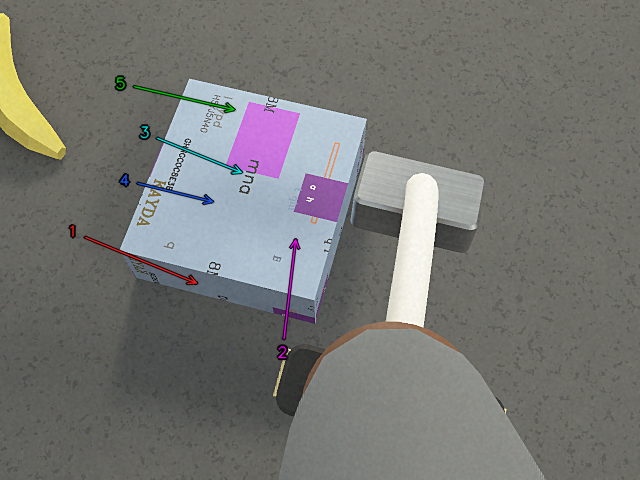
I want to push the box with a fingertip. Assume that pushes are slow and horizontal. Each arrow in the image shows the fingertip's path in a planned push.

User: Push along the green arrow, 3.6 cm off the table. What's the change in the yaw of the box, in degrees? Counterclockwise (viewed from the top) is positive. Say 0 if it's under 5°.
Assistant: -17

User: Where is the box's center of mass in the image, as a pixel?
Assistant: [250, 198]
